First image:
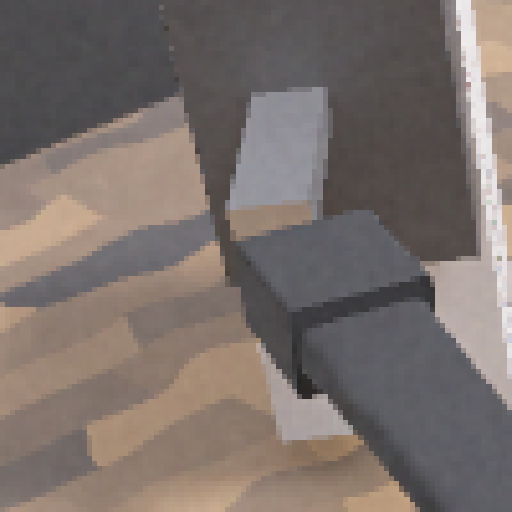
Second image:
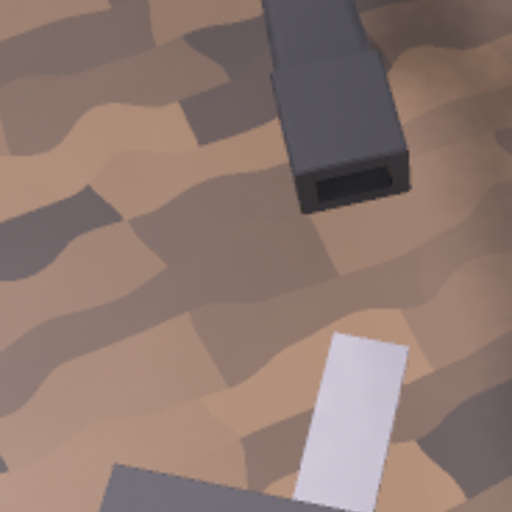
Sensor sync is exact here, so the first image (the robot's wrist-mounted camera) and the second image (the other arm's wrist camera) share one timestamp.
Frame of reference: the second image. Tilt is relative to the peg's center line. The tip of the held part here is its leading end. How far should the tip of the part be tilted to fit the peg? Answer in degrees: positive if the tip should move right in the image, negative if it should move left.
-24°
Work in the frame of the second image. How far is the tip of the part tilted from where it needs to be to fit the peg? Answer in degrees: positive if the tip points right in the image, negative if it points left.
+24°
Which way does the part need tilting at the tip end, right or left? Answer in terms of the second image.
Left
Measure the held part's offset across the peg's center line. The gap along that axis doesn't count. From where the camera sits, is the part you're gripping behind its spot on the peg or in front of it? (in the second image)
In front
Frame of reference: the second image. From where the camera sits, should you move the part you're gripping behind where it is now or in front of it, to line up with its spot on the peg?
Behind
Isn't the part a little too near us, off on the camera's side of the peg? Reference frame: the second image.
Yes
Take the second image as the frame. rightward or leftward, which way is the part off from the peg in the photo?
leftward
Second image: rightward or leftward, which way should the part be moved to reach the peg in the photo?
rightward
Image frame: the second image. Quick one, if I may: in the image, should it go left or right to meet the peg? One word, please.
right
